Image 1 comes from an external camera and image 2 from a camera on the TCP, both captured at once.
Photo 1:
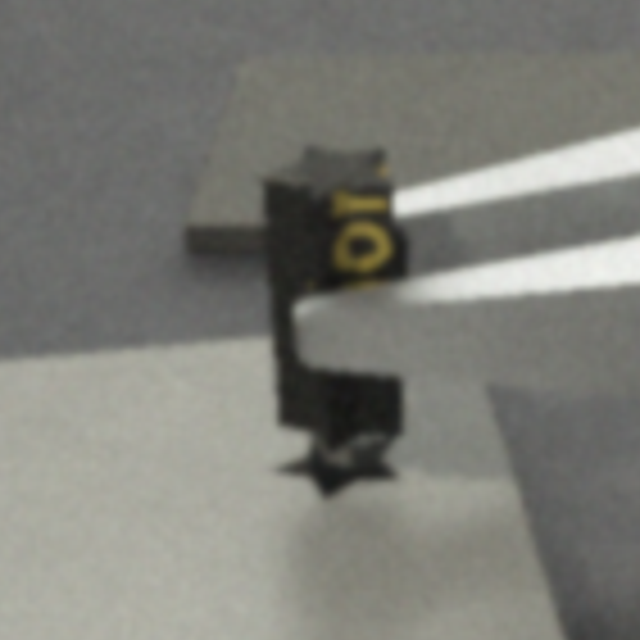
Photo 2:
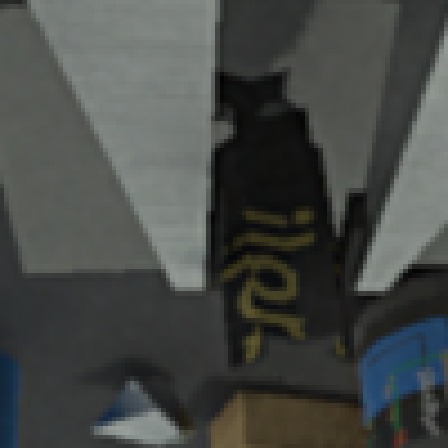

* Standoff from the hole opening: 6 mm
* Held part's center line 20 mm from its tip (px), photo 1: (338, 277)
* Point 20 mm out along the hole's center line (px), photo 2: (257, 221)

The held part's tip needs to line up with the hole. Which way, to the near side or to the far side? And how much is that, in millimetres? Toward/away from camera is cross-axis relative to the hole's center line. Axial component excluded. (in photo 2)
1 mm to the far side

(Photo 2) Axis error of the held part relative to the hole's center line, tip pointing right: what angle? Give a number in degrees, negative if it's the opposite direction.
-3
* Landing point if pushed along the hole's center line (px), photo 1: (348, 470)

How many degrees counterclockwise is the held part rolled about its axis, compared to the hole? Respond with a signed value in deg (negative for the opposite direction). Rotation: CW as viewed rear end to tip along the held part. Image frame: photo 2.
-1
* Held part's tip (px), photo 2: (265, 135)
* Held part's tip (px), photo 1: (346, 423)
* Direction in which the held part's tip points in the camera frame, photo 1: [0.02, 0.90, 0.44]
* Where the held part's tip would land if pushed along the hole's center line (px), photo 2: (261, 99)

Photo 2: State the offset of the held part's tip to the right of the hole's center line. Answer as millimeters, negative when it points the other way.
+2
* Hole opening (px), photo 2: (248, 102)
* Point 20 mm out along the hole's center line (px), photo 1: (332, 316)
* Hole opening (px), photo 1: (341, 464)
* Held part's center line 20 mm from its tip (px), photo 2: (283, 259)
